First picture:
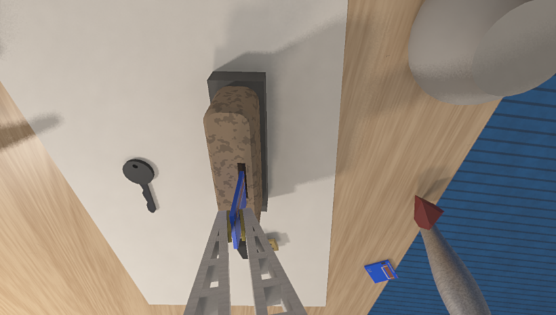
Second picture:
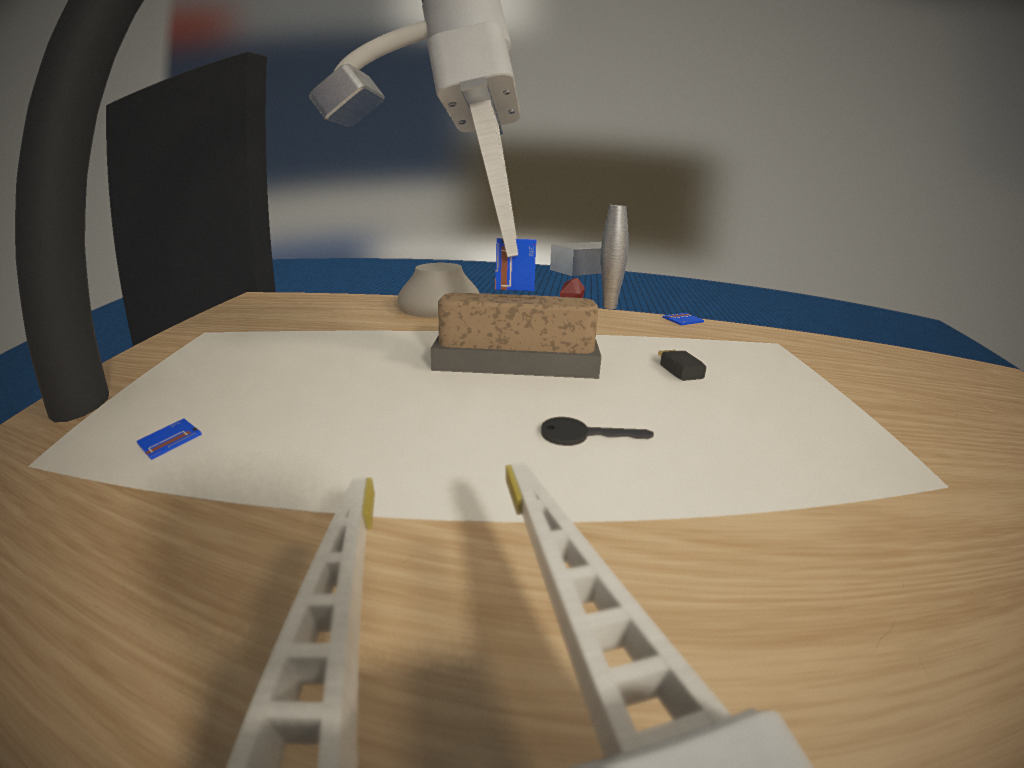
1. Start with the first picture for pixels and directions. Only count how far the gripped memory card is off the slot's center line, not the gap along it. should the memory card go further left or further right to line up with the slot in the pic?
further left
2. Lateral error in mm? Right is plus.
1.0 mm
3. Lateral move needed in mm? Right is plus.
-1.0 mm
